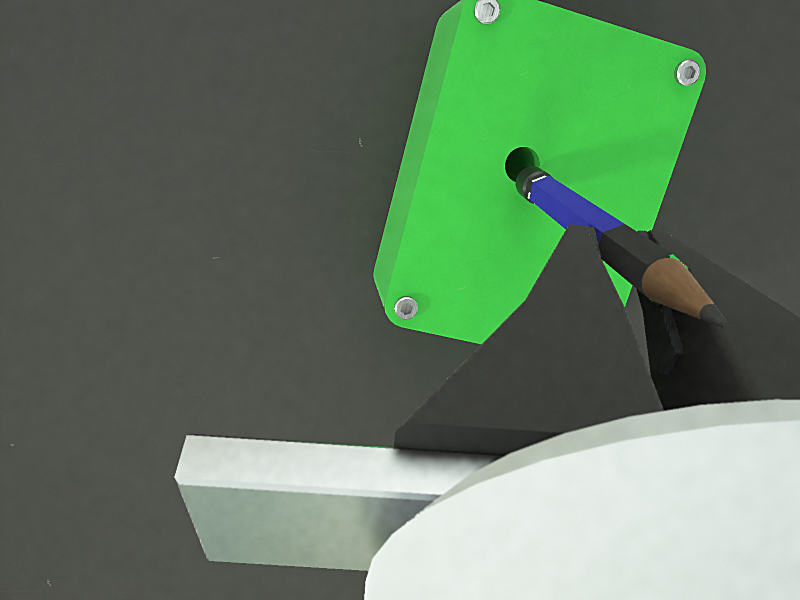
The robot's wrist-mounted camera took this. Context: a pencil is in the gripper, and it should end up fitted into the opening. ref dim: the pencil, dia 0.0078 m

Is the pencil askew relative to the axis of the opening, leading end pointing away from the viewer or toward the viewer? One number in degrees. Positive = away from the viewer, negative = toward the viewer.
+1.1
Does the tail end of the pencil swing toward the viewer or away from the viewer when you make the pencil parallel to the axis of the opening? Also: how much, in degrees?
1.1 deg away
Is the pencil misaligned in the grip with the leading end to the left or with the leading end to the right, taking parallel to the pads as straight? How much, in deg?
4.8 deg left
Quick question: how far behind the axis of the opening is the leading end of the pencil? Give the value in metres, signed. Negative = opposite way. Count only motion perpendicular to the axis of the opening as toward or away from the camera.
+0.0023
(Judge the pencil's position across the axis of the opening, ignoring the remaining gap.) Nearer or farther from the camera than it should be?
farther
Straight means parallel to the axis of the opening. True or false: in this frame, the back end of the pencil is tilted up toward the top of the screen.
False
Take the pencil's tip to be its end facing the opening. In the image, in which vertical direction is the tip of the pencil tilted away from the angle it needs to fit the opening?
Up
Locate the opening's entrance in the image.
(522, 165)
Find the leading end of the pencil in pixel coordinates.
(530, 181)
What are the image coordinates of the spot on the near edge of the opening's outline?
(505, 160)
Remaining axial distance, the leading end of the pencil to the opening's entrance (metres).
0.0026 m
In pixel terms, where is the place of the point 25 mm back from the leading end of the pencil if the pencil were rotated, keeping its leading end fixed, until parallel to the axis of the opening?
(566, 193)
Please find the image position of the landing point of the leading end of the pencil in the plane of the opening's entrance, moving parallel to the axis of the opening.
(527, 180)
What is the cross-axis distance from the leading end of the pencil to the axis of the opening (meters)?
0.0040
